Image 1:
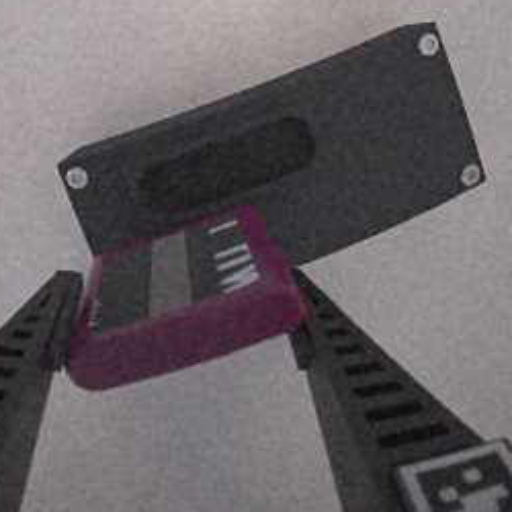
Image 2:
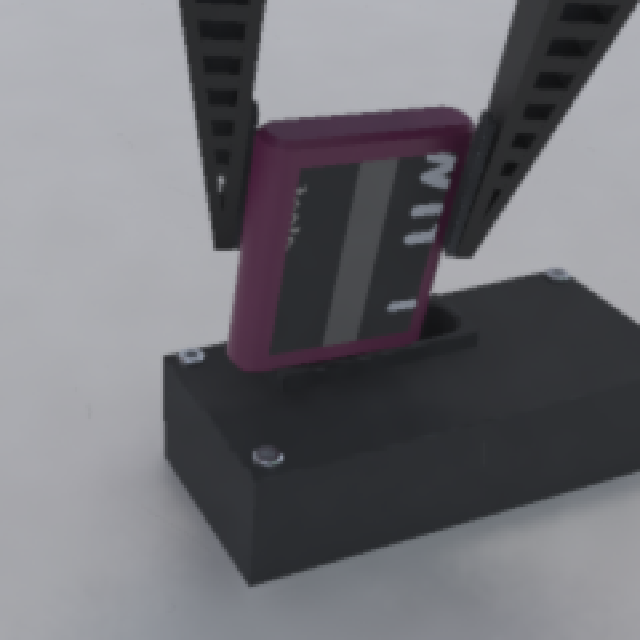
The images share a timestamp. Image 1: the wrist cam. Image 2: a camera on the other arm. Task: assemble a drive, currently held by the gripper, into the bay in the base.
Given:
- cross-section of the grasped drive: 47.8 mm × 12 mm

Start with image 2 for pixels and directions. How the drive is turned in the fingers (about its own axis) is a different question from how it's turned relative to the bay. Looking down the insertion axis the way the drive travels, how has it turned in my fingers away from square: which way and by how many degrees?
Counterclockwise, 20 degrees
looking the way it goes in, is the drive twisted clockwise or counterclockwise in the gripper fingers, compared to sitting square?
counterclockwise
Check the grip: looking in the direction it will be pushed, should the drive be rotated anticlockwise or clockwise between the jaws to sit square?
It should be rotated clockwise between the jaws.
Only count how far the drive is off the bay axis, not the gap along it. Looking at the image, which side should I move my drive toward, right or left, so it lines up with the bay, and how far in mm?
Right, 9 mm
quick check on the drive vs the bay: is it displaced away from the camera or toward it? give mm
toward the camera, 23 mm
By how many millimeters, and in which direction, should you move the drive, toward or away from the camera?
23 mm away from the camera
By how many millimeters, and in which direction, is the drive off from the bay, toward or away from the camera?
23 mm toward the camera
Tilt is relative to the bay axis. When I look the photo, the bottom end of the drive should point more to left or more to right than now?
right
